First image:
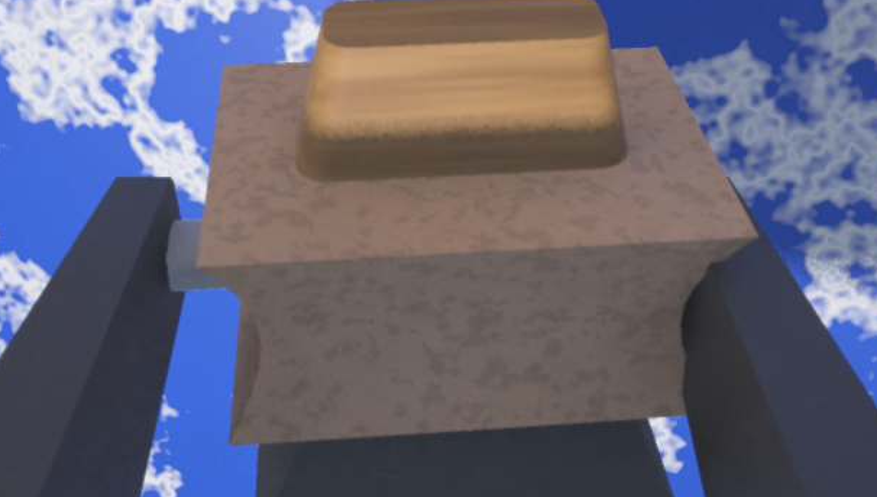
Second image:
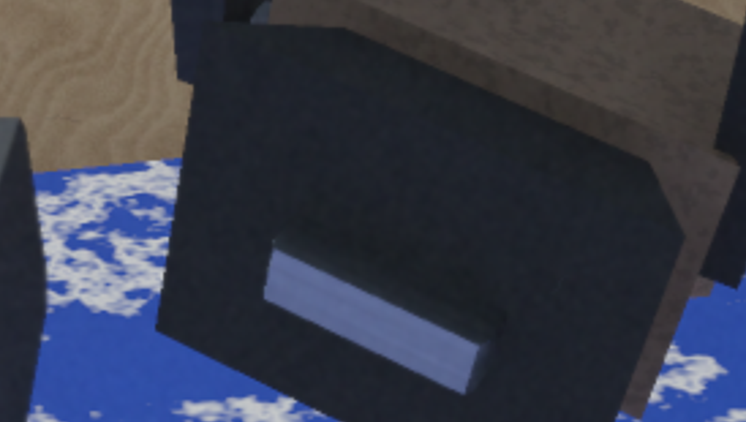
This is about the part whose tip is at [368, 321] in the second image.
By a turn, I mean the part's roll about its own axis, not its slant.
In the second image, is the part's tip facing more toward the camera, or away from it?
toward
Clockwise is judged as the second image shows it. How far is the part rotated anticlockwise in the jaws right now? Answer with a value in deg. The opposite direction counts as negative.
-5
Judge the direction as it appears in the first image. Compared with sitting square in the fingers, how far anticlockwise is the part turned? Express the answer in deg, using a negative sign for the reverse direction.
5
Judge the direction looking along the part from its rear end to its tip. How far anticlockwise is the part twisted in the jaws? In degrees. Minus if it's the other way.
5
